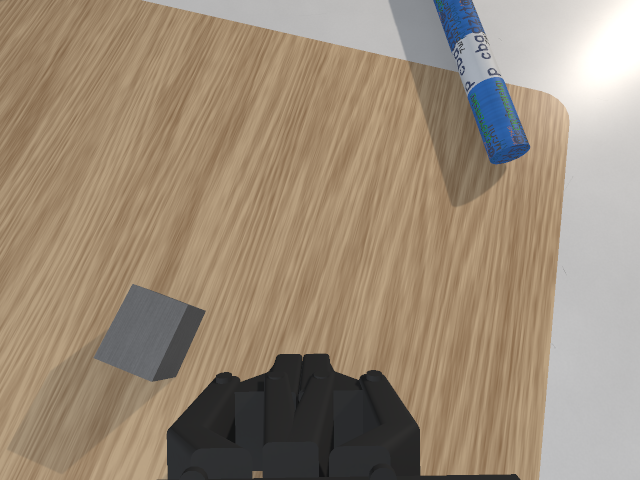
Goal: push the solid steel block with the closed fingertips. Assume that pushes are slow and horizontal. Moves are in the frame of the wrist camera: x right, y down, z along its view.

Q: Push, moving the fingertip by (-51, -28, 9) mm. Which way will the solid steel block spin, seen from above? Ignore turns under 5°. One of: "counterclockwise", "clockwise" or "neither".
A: counterclockwise

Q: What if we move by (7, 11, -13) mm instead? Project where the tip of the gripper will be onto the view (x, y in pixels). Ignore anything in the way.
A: (323, 442)

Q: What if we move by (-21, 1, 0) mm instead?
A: (244, 390)

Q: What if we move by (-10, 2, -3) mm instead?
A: (273, 398)

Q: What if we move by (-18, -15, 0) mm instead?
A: (251, 347)
